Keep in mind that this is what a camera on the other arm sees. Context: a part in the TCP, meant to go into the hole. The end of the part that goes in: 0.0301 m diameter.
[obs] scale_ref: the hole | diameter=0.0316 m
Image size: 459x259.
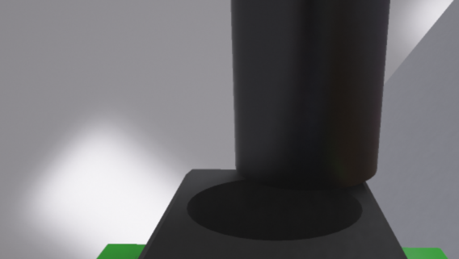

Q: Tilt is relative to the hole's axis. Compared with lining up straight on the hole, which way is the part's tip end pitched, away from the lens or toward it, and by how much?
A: Away from the lens, 2.4°
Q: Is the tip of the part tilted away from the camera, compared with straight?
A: Yes
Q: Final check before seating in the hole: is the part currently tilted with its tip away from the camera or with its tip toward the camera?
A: It is tilted with its tip 2.4° away from the camera.
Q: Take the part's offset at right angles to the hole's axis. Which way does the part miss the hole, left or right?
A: right
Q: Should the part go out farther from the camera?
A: No
